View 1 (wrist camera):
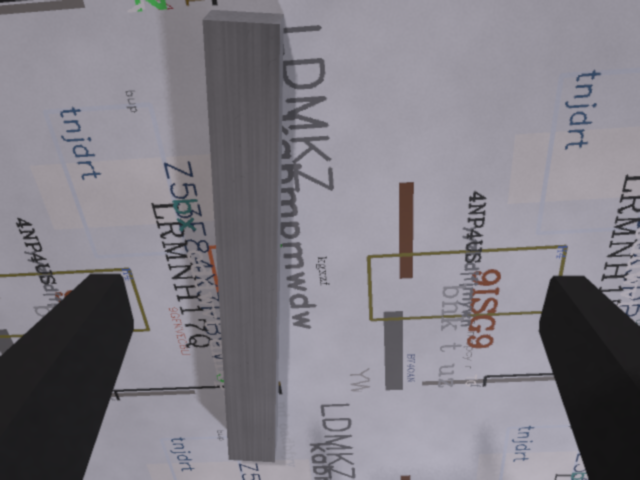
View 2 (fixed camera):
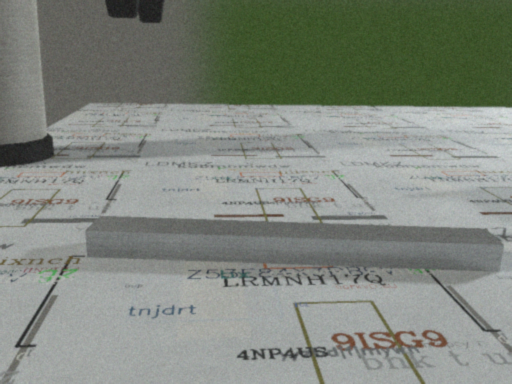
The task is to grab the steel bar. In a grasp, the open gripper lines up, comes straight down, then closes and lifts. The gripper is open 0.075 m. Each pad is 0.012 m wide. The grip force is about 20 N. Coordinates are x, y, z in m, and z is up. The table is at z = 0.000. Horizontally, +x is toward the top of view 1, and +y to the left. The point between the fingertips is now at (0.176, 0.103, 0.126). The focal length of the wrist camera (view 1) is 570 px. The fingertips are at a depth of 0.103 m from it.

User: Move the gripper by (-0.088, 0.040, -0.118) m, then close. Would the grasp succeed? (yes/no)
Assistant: yes

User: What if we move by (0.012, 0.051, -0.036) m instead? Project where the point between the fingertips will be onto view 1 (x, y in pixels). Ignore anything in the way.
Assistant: (108, 152)

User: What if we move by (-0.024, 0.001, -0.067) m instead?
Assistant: (330, 222)
